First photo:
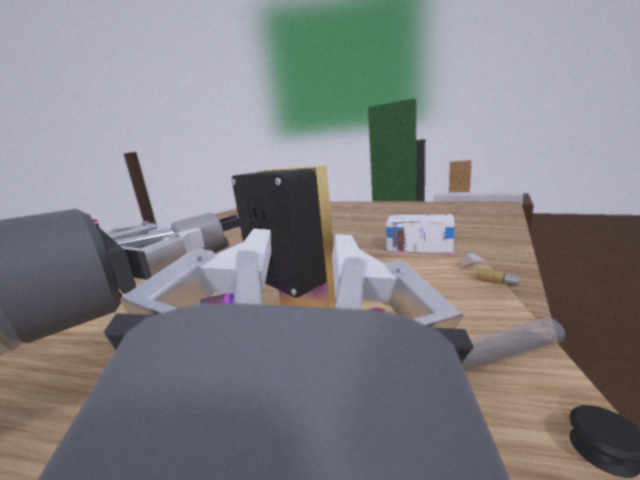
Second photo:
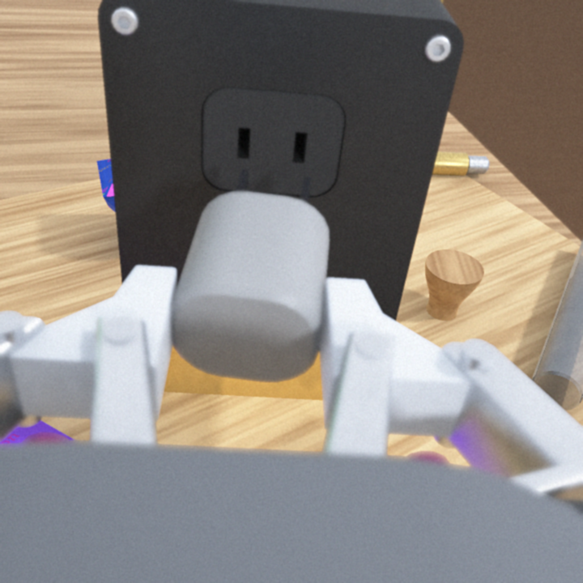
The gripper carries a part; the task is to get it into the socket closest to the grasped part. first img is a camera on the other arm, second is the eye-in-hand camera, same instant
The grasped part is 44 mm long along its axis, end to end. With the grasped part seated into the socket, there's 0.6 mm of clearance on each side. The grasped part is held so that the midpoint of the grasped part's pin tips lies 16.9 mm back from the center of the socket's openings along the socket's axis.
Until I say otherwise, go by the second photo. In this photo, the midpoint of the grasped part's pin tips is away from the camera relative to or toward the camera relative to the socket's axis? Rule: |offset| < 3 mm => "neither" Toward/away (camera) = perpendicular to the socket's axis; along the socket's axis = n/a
neither

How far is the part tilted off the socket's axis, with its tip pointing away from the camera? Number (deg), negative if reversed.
-4

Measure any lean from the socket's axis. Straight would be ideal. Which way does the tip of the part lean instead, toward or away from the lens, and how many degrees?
Toward the lens, 4°

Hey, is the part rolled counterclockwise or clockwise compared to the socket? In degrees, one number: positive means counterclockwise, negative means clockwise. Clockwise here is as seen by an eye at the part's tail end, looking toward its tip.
0

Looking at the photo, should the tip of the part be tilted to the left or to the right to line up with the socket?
To the left.

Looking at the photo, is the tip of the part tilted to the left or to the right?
To the right.

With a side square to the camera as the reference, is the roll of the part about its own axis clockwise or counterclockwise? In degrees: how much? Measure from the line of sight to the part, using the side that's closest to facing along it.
counterclockwise, 6°
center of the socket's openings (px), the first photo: [259, 213]
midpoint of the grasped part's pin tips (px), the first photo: [240, 219]
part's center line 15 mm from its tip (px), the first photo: [220, 225]
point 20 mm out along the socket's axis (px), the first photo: [236, 219]
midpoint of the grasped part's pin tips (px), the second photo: [275, 185]
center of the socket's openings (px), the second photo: [271, 145]
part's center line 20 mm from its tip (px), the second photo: [263, 244]
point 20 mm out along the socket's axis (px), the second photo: [270, 190]
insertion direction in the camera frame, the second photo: [-0.01, -0.62, 0.78]
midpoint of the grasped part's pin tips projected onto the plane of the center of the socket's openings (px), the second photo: [276, 147]
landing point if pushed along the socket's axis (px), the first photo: [260, 214]
